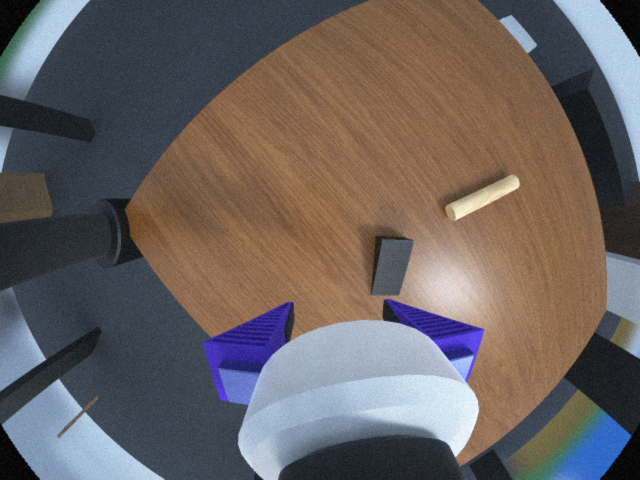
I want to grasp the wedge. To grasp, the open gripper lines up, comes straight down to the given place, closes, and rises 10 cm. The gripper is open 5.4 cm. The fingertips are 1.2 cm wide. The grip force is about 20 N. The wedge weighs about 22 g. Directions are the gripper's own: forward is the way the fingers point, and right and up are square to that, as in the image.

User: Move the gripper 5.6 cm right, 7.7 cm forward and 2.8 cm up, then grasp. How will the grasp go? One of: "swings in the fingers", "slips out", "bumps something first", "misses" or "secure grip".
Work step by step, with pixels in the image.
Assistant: Open fingertips: (364, 244) and (419, 243)
Their height above the table: 1.0 cm
Way in: clear.
The fingers overlap it by 1.4 cm from their tips.
Width at the pads: 3.0 cm
Once gripped, the pads press on it head-on.
Weight: about 22 g
Center of mass: (390, 260), 1.8 cm horizontally from the middle of where it's gripped
The pads can hold that.
Answer: secure grip
